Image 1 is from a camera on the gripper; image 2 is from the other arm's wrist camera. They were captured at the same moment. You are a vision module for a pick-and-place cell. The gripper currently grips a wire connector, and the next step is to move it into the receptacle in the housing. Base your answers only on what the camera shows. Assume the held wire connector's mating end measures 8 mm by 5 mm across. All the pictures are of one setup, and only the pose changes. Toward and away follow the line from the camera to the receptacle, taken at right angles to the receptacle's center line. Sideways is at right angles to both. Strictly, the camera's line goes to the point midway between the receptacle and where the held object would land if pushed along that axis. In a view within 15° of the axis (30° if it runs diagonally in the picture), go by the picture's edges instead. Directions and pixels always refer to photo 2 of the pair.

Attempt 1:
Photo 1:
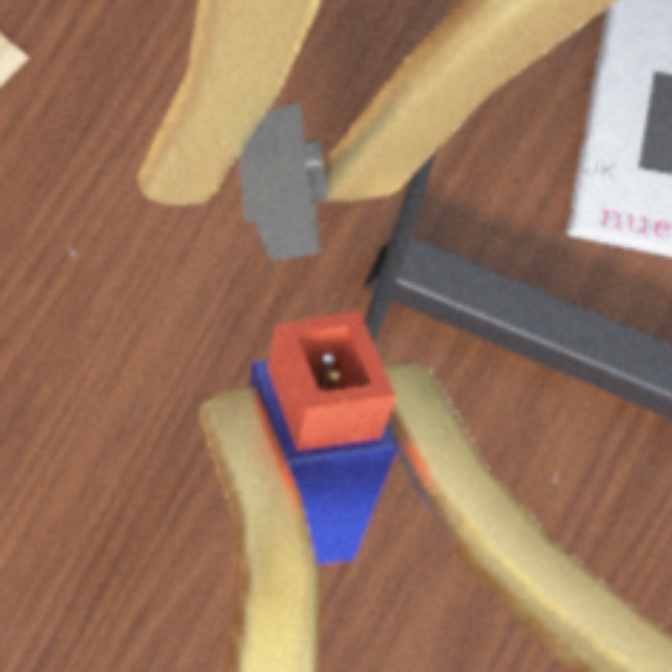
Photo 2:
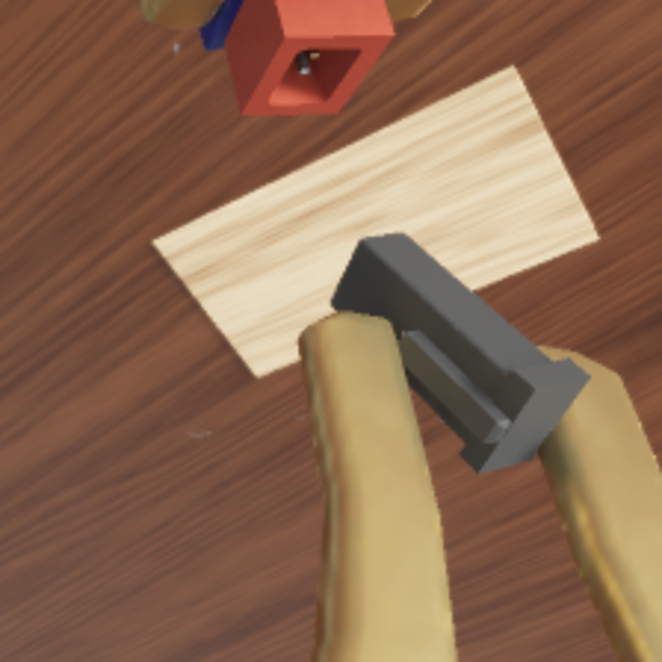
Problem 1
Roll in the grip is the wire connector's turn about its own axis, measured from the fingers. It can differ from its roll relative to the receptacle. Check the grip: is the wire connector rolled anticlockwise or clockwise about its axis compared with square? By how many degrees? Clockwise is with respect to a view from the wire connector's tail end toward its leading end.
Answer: 0°
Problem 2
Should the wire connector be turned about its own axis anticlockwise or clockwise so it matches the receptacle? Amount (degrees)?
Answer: Anticlockwise, 10°
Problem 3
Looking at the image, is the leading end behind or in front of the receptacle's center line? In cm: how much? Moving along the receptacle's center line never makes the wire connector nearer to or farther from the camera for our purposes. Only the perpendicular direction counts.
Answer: Behind, 0.90 cm
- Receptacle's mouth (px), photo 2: [313, 77]

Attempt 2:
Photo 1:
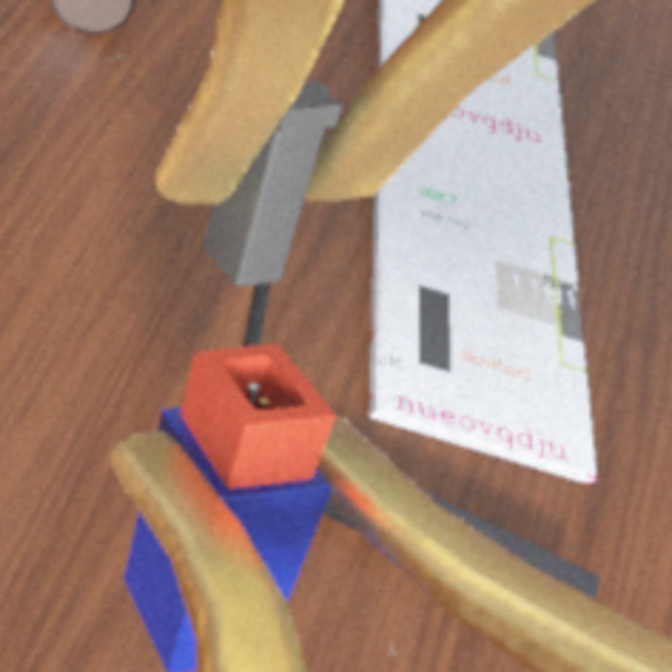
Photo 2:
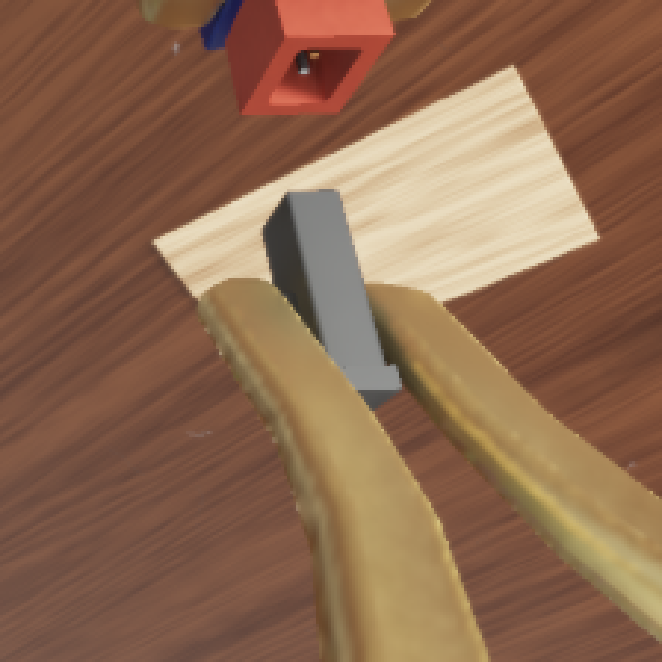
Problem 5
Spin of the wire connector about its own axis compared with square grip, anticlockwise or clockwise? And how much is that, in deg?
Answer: Anticlockwise, 10°
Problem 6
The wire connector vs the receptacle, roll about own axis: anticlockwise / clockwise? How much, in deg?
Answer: Anticlockwise, 2°
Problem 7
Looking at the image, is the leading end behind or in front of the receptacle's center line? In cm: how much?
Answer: Behind, 0.83 cm
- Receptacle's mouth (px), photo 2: [313, 77]

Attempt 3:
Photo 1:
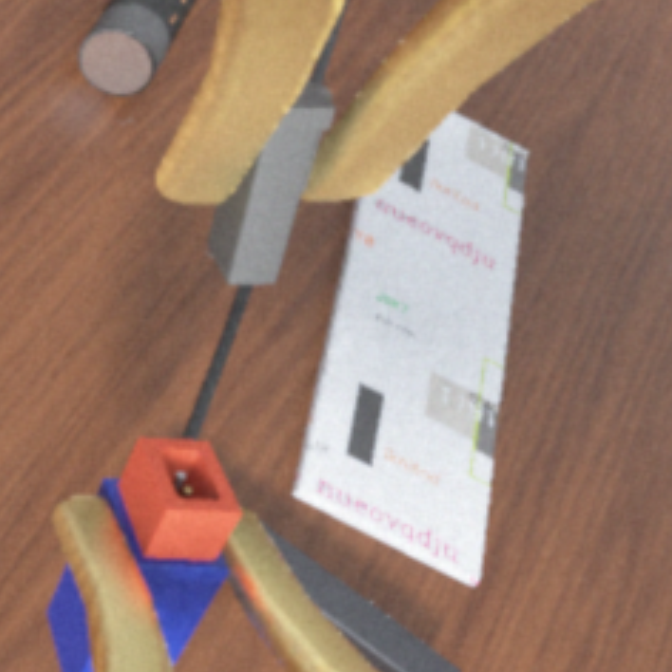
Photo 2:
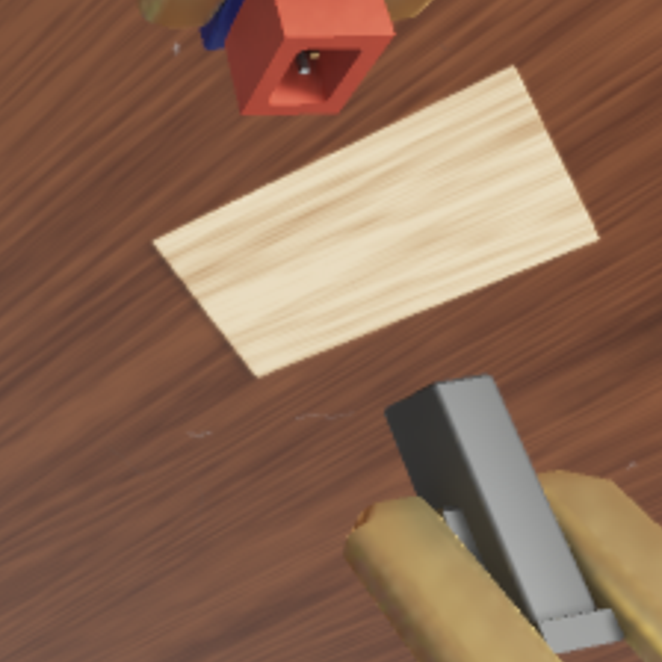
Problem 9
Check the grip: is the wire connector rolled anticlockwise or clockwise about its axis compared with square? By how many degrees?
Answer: 0°
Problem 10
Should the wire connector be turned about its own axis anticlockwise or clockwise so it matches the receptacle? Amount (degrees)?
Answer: Anticlockwise, 3°
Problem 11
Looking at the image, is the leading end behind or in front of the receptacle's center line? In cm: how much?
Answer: Behind, 0.42 cm
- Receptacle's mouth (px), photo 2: [313, 77]

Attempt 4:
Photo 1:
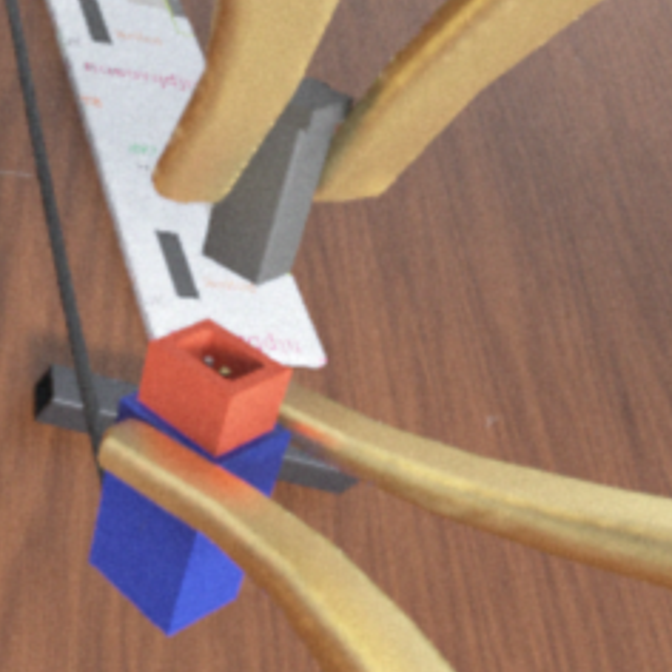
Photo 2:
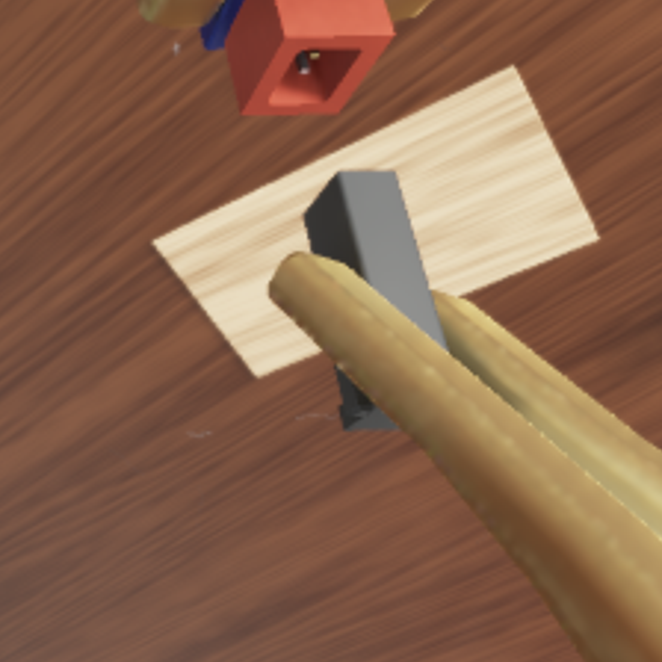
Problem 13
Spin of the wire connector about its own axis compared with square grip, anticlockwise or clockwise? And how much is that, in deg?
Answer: Anticlockwise, 30°
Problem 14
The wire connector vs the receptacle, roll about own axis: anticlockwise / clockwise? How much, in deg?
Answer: 0°
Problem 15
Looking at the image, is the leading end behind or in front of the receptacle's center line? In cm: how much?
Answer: In front, 0.01 cm
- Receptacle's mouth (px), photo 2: [313, 77]

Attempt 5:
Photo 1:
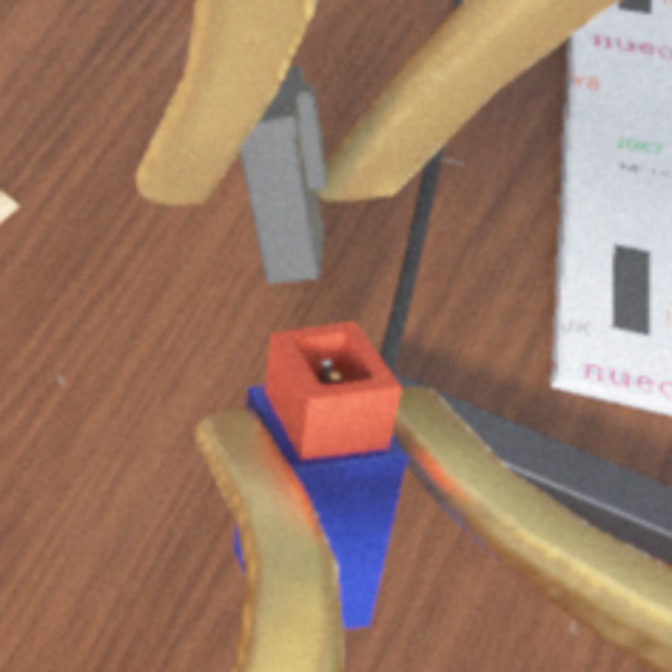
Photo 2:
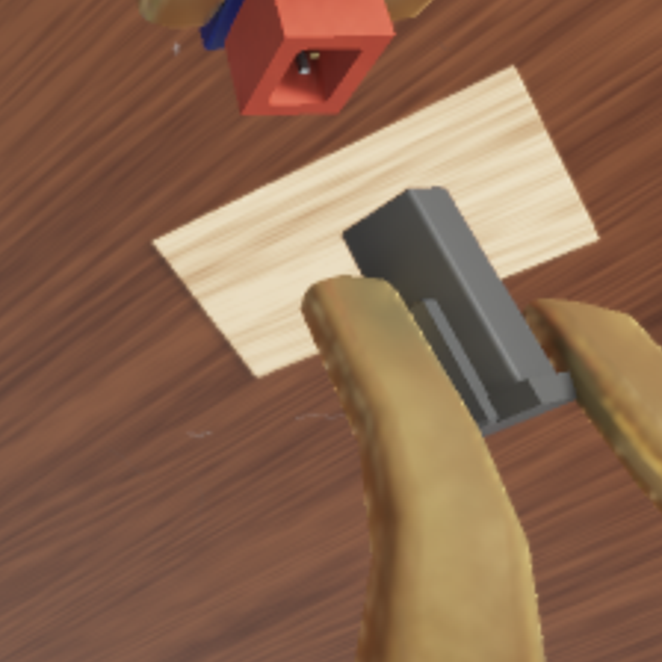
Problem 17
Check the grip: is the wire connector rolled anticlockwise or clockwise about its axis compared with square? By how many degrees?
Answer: Clockwise, 23°
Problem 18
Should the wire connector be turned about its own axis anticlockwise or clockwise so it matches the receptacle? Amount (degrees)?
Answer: Anticlockwise, 23°
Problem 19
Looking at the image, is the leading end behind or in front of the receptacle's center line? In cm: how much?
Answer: Behind, 0.37 cm
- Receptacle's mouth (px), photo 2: [313, 77]
